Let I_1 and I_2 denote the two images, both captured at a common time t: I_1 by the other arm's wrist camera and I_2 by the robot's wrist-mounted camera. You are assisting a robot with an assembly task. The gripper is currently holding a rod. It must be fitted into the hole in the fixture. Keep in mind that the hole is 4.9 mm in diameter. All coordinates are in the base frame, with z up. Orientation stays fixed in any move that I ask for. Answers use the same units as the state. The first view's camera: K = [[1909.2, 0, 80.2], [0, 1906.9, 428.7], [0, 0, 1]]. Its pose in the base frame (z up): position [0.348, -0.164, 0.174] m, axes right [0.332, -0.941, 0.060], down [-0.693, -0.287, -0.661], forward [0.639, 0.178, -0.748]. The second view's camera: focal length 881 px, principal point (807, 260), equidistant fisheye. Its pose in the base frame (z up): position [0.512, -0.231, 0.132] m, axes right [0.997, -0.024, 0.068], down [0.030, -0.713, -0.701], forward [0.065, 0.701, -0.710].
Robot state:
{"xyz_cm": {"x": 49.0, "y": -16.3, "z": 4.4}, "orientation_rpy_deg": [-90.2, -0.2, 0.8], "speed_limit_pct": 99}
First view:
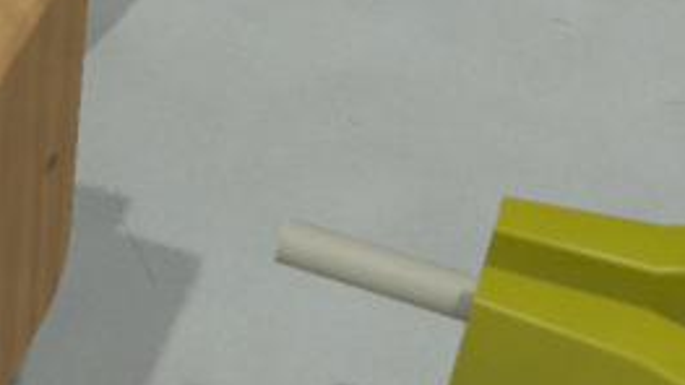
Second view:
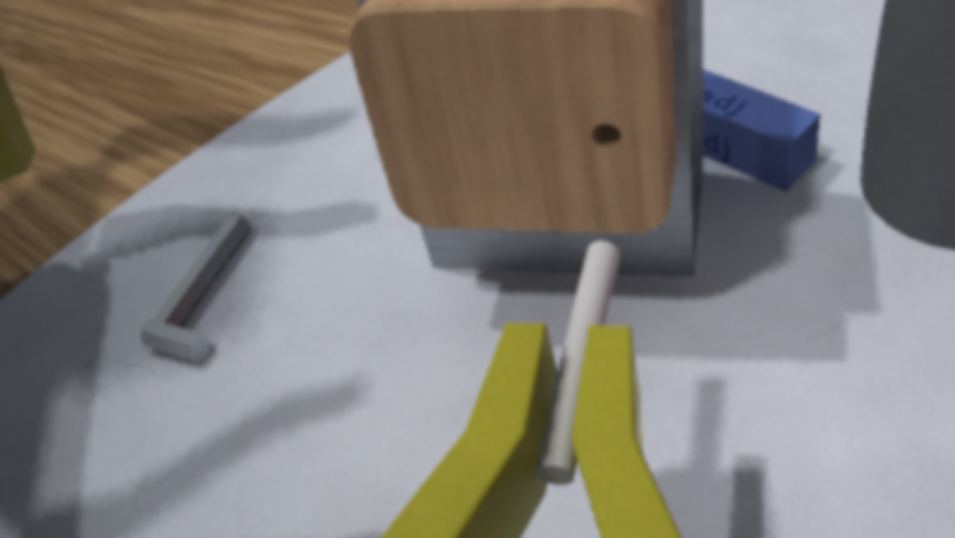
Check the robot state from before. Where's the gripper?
{"x": 49.0, "y": -16.3, "z": 4.4}
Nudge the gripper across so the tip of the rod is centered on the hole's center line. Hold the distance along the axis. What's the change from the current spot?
{"x": -0.3, "y": 0.0, "z": 0.2}
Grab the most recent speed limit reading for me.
99%
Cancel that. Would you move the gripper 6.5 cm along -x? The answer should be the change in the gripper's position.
{"x": -6.5, "y": 0.0, "z": 0.0}
